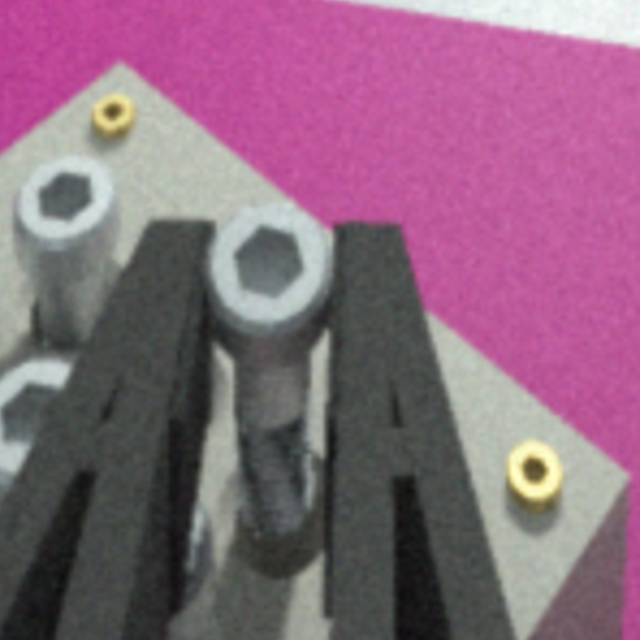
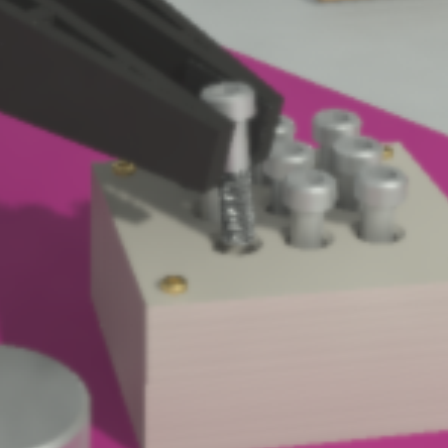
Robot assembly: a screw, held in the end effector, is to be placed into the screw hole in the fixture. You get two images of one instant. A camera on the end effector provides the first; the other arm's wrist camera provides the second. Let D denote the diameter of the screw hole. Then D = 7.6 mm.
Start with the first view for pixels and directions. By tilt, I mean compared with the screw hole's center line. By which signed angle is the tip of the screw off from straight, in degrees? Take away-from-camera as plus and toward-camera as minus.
+8°

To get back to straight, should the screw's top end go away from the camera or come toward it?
Away

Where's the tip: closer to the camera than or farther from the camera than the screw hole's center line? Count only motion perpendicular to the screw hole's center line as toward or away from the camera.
Farther

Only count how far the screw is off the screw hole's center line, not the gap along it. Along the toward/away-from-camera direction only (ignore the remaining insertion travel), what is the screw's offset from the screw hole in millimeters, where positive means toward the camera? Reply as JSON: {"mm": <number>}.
{"mm": -0.8}

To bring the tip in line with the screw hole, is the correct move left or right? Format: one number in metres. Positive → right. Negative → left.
0.0004

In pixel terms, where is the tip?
(275, 495)

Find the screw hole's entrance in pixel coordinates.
(281, 511)

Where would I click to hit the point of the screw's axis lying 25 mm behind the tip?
(269, 283)

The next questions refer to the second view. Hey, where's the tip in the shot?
(239, 239)

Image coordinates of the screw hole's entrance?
(234, 242)

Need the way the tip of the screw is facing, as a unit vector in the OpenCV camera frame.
[0.09, 0.95, 0.29]

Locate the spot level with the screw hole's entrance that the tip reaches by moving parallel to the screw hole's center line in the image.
(239, 242)

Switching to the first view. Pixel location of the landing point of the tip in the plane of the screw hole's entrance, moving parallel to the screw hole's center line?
(275, 500)

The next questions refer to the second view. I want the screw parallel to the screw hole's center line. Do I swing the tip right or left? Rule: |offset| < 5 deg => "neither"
Left
